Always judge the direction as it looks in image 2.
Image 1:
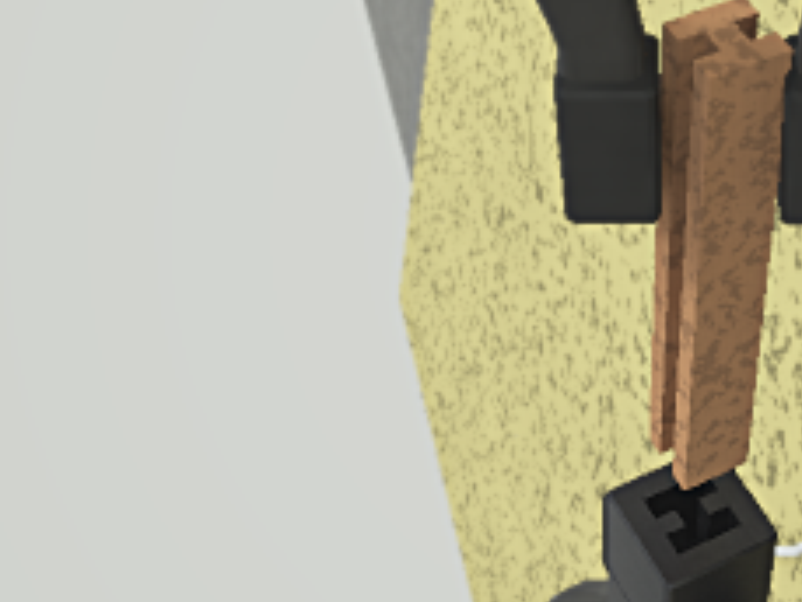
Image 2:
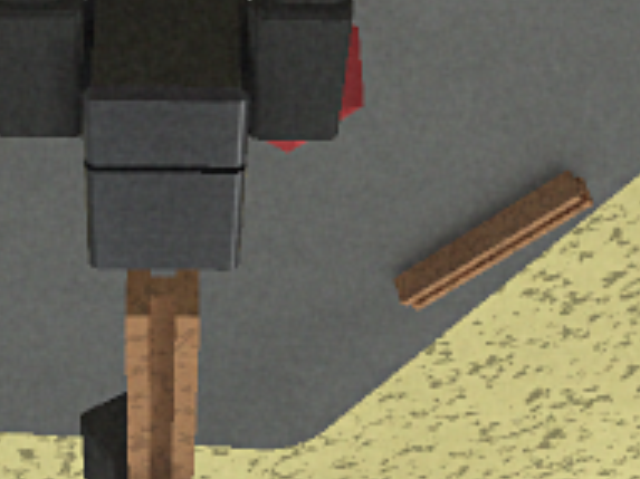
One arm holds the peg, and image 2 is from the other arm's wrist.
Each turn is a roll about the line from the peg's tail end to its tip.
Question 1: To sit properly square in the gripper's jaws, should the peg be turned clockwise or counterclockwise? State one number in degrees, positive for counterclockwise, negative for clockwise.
31
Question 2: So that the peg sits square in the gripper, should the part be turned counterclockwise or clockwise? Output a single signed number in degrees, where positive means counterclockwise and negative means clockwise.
31
